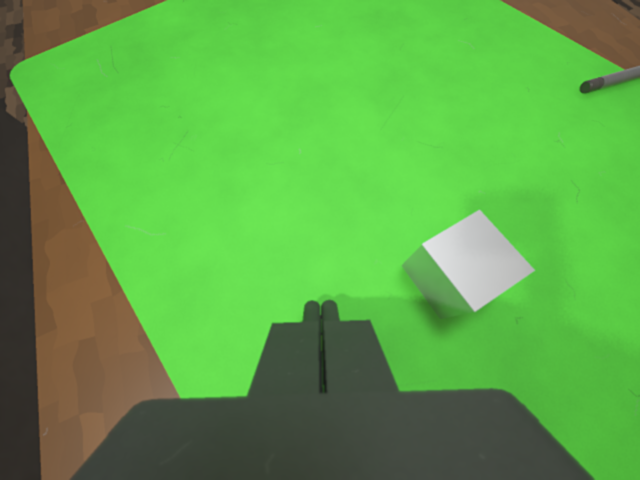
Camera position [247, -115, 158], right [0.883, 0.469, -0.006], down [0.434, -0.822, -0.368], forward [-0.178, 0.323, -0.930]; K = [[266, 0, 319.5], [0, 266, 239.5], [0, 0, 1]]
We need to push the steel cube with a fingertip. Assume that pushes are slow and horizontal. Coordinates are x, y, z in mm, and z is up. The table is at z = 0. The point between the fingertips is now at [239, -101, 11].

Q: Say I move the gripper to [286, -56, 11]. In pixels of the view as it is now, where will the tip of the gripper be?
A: [431, 280]

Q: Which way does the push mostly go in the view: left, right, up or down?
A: right

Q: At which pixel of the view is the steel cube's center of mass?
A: [458, 267]

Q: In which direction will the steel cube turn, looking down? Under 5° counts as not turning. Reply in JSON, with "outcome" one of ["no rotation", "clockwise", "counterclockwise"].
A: {"outcome": "no rotation"}
